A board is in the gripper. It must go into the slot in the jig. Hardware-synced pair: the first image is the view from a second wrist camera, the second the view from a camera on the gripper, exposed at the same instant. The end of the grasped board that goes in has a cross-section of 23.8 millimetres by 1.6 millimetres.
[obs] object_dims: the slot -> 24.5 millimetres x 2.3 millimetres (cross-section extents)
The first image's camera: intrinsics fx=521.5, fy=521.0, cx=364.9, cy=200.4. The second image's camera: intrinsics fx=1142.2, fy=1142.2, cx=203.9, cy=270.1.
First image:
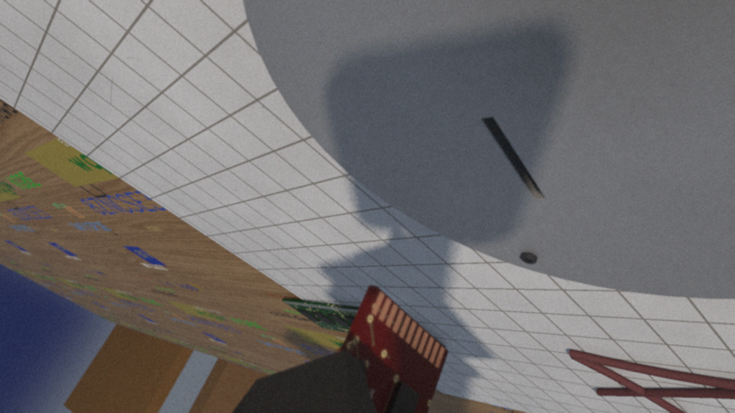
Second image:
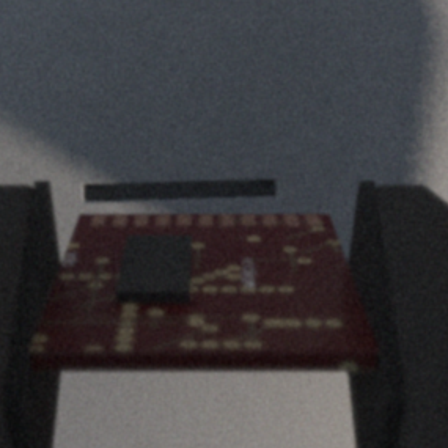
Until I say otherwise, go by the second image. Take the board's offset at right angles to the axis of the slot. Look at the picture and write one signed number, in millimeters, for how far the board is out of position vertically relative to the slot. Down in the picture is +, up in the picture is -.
-6.9 mm
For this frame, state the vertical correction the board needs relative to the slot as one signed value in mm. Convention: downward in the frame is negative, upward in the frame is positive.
-6.9 mm
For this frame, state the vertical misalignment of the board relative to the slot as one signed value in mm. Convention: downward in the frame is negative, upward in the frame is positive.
+6.9 mm
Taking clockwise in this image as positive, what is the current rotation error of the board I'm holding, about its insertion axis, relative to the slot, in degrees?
+2°
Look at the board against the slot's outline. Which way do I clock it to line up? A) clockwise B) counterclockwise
B
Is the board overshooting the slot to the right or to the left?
right
